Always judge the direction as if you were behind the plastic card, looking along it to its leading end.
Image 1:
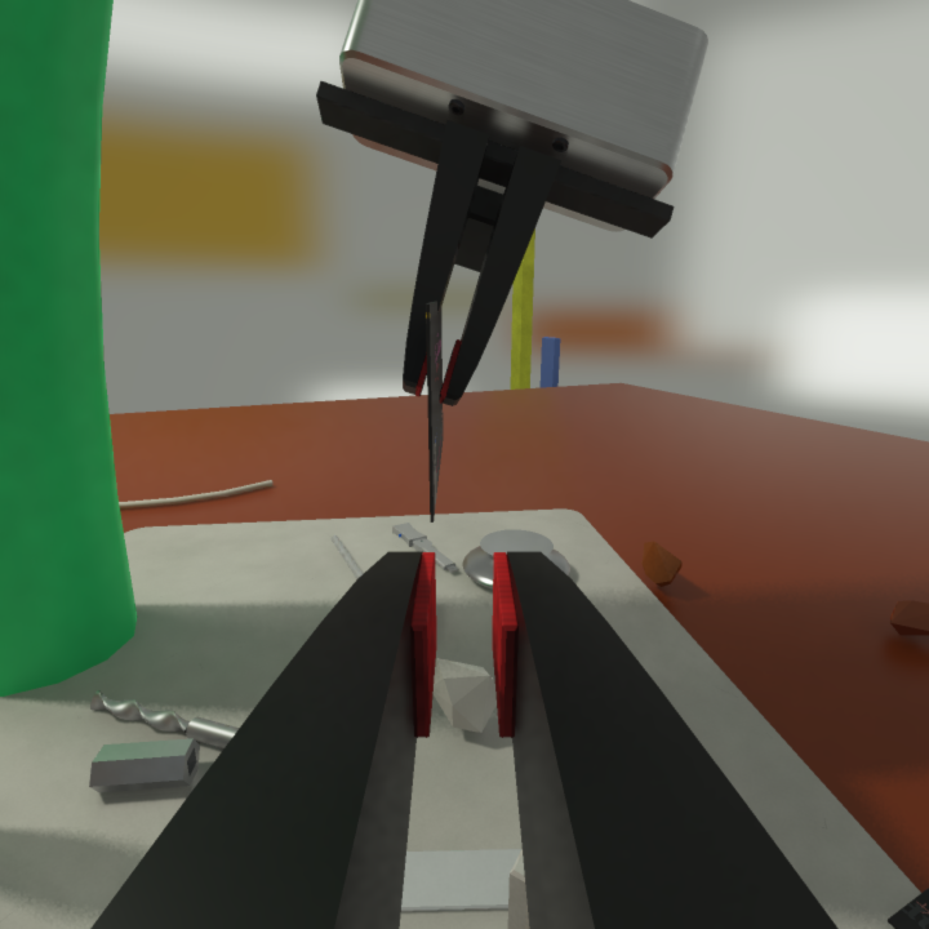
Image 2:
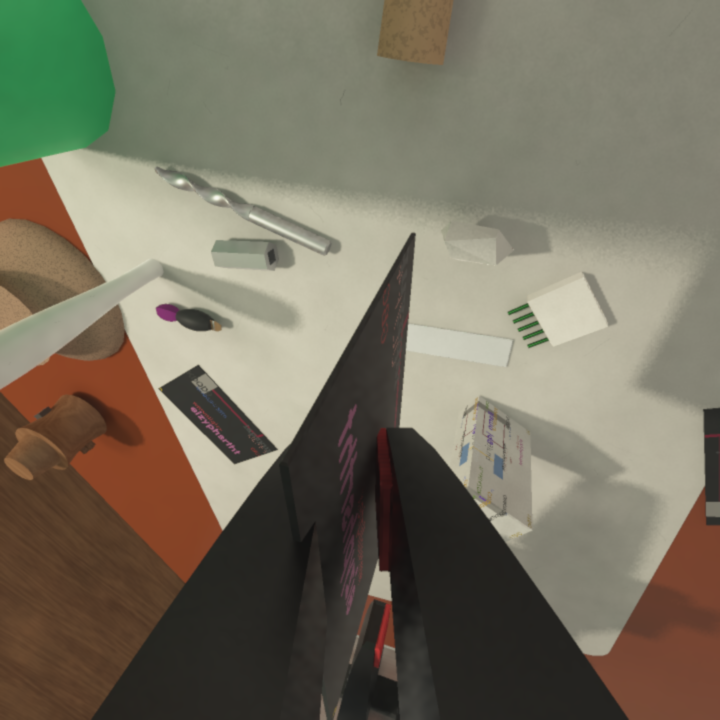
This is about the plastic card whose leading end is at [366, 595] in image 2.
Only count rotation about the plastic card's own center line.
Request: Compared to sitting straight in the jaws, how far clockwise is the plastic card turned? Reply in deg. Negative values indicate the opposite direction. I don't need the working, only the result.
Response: 17
